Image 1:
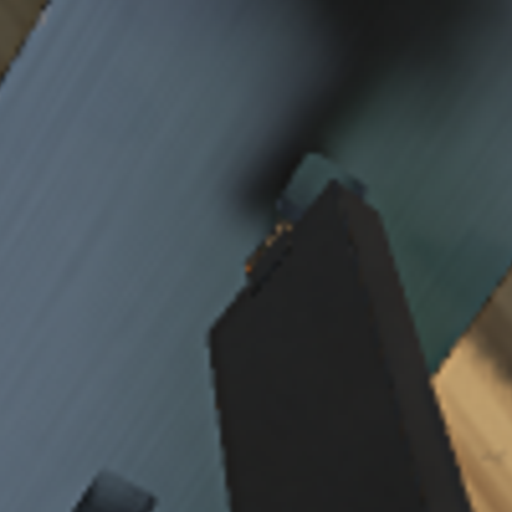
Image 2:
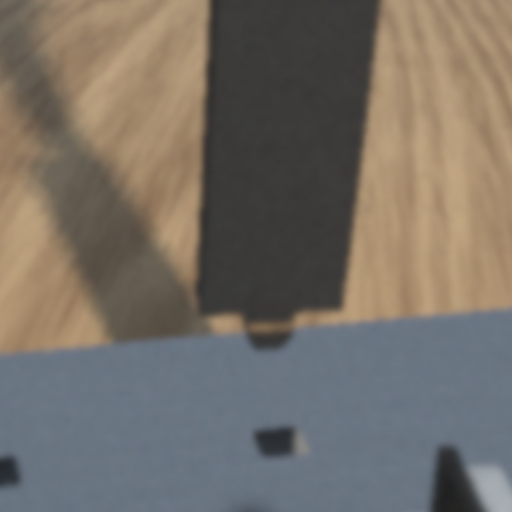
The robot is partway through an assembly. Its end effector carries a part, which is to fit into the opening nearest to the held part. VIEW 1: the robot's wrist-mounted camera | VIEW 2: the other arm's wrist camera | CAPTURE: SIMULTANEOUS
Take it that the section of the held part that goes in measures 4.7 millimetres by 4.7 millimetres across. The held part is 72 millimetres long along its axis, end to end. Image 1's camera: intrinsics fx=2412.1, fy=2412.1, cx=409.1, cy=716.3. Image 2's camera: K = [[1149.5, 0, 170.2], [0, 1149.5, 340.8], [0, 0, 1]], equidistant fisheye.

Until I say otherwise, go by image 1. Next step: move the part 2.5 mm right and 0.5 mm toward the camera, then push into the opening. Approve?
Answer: Not yet. Tilt the part's back end 5° left and 4° toward the camera, pivoting on its leading end. Turn it 5° counterclockwise, as seen from its back end. Then make that move, and guide it straight in.
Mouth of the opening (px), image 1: [321, 197]
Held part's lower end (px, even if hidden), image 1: [287, 249]
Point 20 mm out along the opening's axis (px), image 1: [323, 281]
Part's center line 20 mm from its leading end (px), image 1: [311, 363]
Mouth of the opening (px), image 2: [280, 441]
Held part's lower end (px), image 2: [265, 342]
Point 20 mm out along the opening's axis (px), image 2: [293, 270]
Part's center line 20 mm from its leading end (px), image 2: [281, 165]
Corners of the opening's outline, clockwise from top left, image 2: [249, 430], [296, 425], [311, 453], [262, 459]
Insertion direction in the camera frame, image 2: [-0.02, 0.87, 0.49]
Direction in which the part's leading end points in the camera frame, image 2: [-0.03, 0.81, 0.58]
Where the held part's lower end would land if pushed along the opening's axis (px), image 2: [259, 434]
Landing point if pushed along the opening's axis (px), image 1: [287, 204]
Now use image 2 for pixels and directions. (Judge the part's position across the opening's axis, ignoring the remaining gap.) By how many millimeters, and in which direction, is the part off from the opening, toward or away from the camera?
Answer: 1.2 mm away from the camera
